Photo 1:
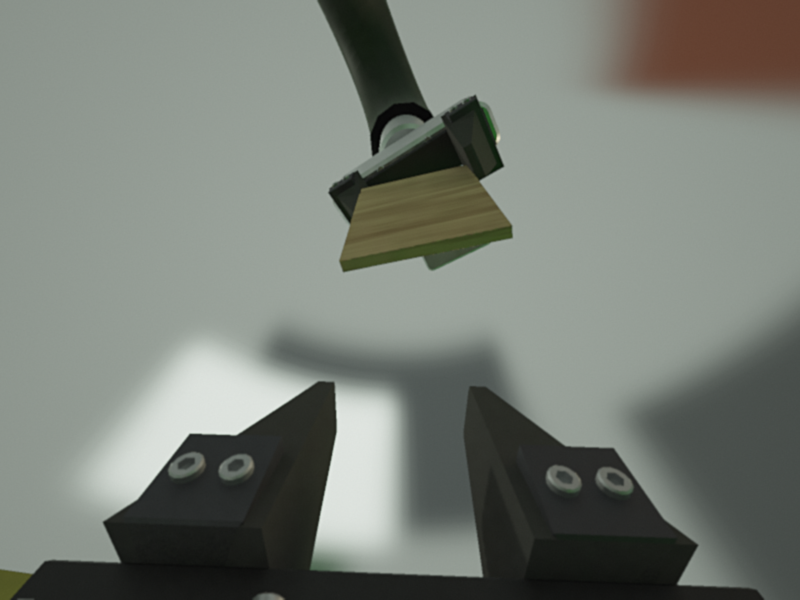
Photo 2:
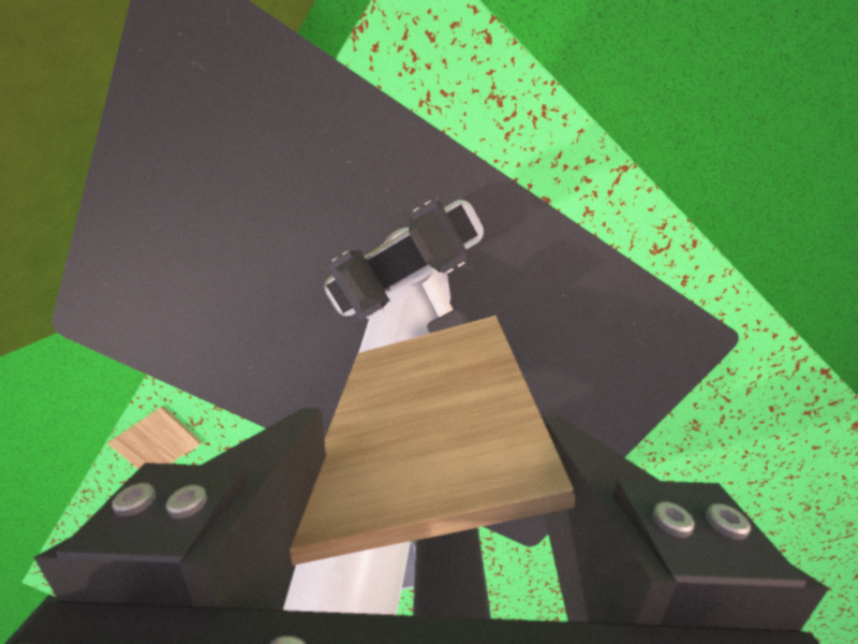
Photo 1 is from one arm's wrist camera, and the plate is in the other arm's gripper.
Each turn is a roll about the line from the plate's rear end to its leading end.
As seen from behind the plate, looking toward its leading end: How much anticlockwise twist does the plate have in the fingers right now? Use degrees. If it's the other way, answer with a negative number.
18
